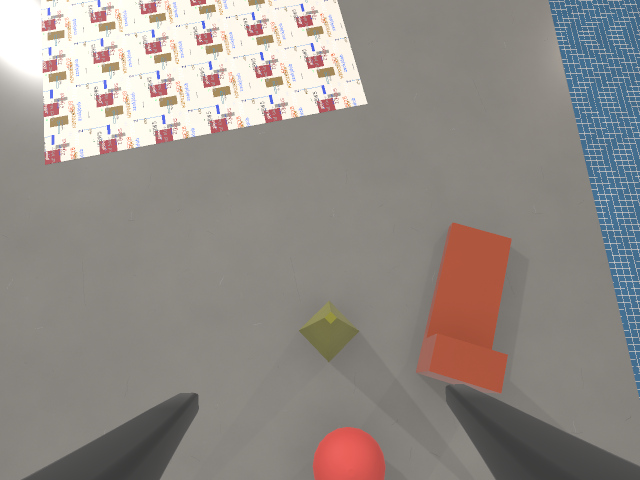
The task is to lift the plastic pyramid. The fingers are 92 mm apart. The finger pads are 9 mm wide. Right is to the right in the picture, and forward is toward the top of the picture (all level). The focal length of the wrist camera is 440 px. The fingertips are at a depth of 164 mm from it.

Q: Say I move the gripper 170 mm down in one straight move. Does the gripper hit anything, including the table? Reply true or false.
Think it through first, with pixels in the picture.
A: Path of the gripper's tip: (322, 398) to (322, 391)
Height above the table: 178 mm to 8 mm
Nothing is in the way.
Answer: false

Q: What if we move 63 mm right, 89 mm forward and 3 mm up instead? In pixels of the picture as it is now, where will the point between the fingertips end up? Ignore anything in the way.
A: (470, 177)

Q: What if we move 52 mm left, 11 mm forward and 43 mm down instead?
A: (211, 371)

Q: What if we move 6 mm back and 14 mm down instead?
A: (322, 413)

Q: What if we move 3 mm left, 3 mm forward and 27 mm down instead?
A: (315, 389)

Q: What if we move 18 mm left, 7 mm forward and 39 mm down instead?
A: (284, 379)

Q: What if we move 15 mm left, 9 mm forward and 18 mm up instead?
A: (279, 370)

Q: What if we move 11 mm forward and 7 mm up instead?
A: (322, 367)
